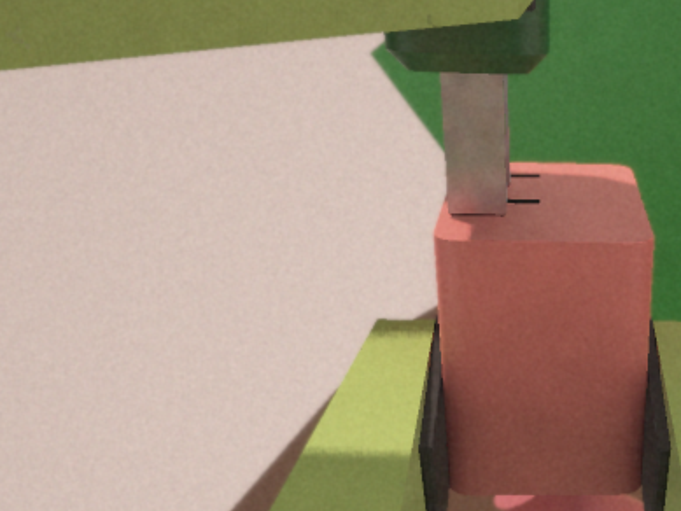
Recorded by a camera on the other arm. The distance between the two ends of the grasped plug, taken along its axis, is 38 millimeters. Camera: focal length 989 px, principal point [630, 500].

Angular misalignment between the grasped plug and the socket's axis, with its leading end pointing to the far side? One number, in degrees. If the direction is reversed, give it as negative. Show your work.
If it were straight, the grasped plug would be seen about 76° from end-on
It's seen about 76° from end-on
Its tail end leans 76 - 76 = 0°
Answer: 0
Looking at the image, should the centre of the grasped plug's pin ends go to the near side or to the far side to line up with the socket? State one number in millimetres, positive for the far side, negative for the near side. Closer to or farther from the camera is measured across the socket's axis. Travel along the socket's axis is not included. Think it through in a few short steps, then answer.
Leading end at [481, 200], socket at [511, 187]
Gap along the axis ≈ 0.1 mm
Pushed straight in, it lands at [481, 201]
Its miss has a component of 14.2 px to the near side
Scale that way ≈ 2.13 px/mm
Offset = 14.2 / 2.13 = 6.7 mm
Answer: 6.7
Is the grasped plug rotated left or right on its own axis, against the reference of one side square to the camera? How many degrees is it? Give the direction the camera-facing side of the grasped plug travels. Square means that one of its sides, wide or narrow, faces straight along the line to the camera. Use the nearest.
4° left
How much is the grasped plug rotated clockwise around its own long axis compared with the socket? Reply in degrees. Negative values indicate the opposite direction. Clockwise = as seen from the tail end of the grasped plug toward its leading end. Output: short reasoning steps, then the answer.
Across its leading end, its midline runs from [453, 199] to [508, 200]
Matched to the socket, that would run from [453, 199] to [508, 200]
So it's rolled about 0°
Answer: 0
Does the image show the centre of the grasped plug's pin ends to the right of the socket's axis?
no
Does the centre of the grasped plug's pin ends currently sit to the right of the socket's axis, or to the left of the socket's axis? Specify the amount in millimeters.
3.6 mm left
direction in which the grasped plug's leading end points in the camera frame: [-0.04, 0.86, 0.51]
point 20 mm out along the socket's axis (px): [507, 3]
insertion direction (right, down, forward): [-0.04, 0.86, 0.51]
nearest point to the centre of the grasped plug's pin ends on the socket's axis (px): [511, 186]
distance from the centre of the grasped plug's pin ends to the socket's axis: 7.6 mm
